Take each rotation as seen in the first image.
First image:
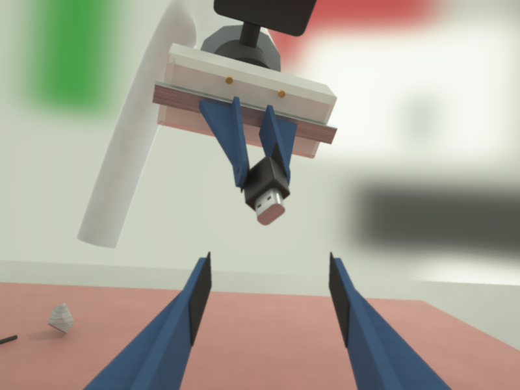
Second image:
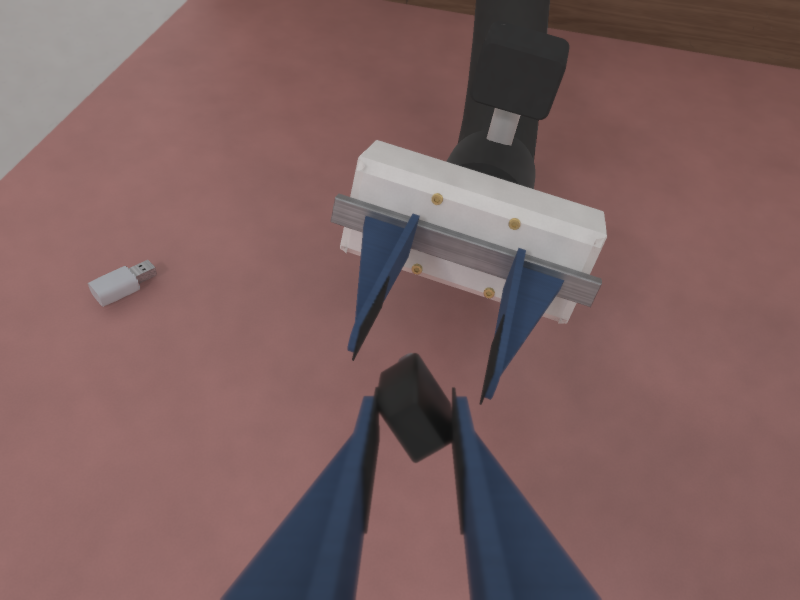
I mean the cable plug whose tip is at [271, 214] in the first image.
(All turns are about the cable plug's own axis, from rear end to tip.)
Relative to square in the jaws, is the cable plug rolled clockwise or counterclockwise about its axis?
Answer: clockwise

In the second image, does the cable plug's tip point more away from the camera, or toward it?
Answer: away
